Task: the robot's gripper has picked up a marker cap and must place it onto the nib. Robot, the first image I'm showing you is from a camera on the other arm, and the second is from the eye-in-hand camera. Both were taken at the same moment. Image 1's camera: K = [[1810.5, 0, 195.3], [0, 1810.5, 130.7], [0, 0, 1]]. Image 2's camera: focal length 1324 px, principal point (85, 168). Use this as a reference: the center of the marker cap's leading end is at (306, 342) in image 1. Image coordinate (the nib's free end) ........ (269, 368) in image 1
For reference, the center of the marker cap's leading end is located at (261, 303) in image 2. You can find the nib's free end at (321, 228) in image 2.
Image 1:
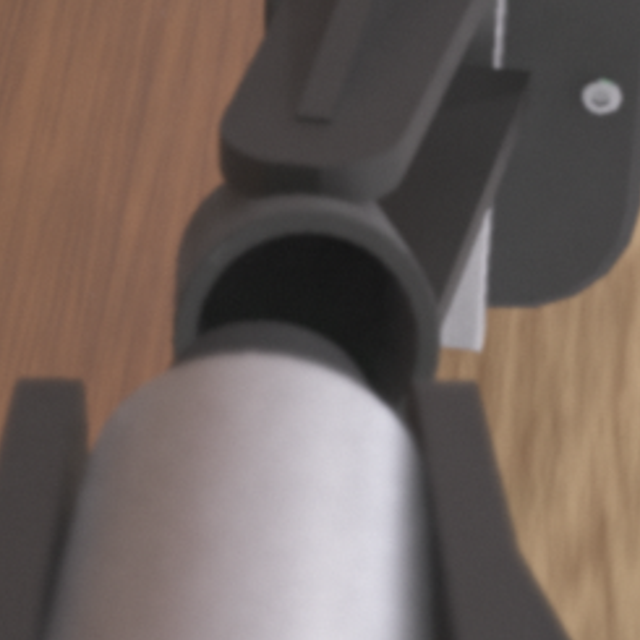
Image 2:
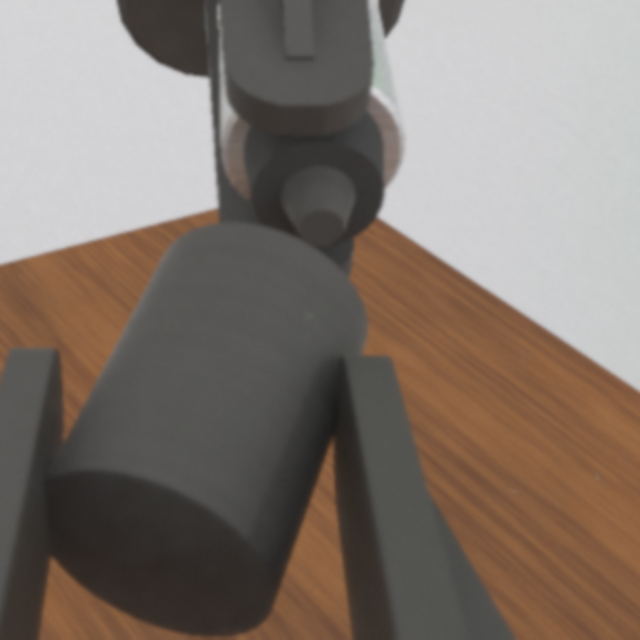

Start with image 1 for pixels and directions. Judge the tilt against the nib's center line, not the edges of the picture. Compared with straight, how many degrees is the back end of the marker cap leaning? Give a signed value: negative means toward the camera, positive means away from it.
+19°
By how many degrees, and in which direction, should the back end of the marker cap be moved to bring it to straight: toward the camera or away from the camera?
19°, toward the camera
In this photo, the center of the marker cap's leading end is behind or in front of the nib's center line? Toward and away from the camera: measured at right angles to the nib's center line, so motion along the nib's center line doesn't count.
behind
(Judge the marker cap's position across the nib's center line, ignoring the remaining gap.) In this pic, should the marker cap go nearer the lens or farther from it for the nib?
Nearer
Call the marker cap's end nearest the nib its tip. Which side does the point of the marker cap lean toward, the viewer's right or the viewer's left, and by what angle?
The viewer's right, 4°
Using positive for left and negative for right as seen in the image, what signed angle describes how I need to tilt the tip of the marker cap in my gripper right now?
4°
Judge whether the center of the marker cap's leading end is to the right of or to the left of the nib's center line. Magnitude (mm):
right, 3 mm
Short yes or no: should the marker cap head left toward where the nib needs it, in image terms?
Yes
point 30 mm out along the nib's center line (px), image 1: (290, 172)
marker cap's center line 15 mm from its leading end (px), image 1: (296, 303)
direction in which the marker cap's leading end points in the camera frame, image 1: [0.00, 0.11, -0.99]
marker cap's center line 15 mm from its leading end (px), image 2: (209, 420)
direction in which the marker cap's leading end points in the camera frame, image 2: [0.39, -0.62, 0.68]
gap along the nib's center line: 15 mm
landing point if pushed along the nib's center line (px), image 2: (257, 211)
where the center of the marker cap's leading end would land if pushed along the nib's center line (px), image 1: (298, 452)
